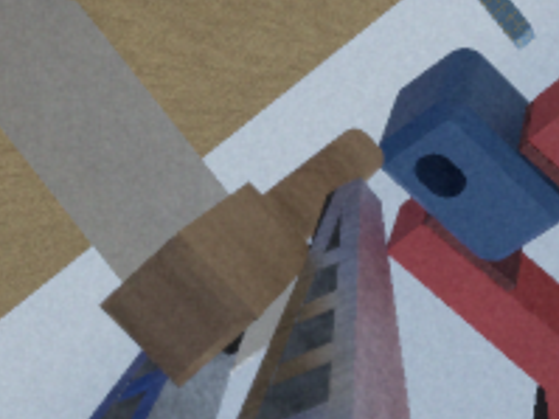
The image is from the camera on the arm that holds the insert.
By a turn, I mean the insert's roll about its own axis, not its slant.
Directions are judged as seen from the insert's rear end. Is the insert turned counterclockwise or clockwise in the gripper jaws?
counterclockwise
